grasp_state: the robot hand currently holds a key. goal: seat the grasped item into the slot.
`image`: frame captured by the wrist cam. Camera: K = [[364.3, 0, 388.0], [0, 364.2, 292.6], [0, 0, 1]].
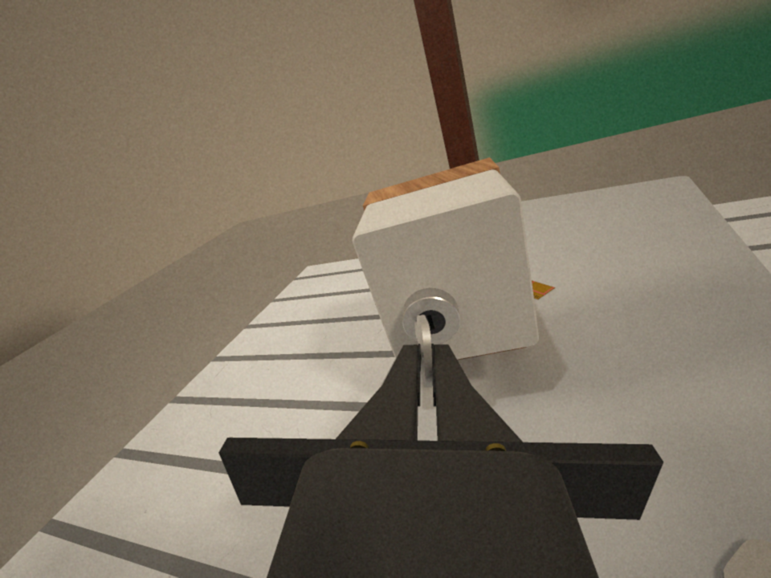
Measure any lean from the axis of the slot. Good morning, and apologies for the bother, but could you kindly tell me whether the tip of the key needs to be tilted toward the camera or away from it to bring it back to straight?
Toward

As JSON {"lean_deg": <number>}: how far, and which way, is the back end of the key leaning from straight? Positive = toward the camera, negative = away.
{"lean_deg": 20}

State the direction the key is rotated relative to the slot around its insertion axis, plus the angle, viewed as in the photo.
clockwise, 12°

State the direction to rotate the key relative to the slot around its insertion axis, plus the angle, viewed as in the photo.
counterclockwise, 12°

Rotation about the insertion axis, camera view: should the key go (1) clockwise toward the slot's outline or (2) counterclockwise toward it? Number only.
2

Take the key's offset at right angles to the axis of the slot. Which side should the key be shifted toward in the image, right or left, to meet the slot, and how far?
Right, 7.1 mm

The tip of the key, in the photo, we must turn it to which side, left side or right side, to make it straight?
right

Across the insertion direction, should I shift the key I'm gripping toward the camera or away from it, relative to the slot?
I should shift it toward the camera.

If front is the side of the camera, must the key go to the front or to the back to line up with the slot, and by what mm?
To the front, 1.5 mm.
